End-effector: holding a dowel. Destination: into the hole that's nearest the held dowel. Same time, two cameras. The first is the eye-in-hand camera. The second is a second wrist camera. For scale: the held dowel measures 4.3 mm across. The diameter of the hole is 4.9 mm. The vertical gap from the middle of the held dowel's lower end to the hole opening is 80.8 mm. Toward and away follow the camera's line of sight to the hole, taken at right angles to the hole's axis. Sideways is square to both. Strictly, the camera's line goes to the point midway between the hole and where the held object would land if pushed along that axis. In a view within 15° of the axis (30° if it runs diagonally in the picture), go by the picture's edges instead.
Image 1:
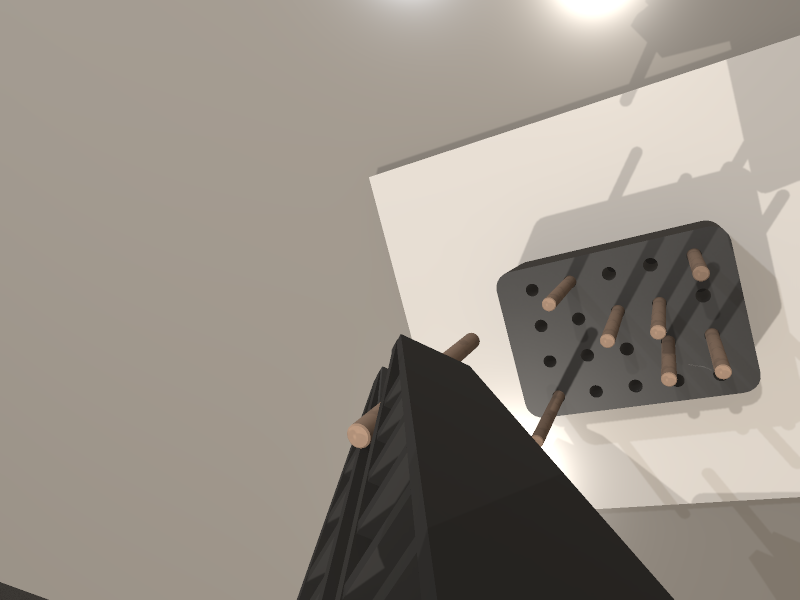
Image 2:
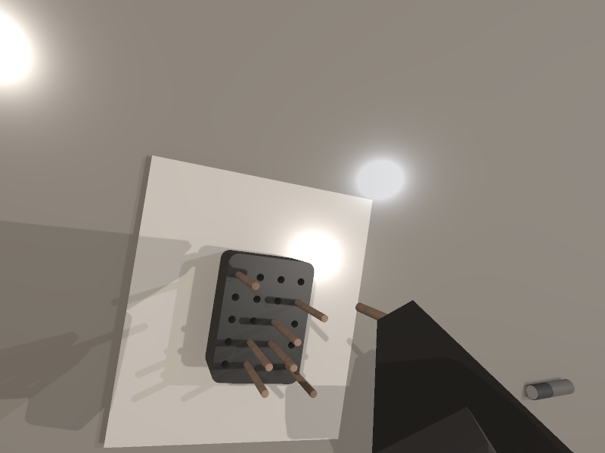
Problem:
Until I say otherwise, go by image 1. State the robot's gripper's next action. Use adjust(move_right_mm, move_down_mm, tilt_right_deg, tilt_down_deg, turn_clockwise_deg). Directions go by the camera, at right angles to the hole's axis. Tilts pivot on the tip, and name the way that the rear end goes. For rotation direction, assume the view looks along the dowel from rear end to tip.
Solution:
adjust(0.0, 0.0, 0, 0, 0)
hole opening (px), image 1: [532, 290]
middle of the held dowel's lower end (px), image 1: [472, 340]
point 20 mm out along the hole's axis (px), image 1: [521, 299]
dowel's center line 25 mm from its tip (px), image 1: [440, 366]
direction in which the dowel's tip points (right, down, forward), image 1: [0.38, -0.18, 0.91]
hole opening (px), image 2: [301, 281]
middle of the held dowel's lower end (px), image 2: [359, 307]
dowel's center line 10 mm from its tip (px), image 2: [369, 311]
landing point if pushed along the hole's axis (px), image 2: [301, 282]
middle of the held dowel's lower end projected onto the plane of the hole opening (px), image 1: [532, 290]
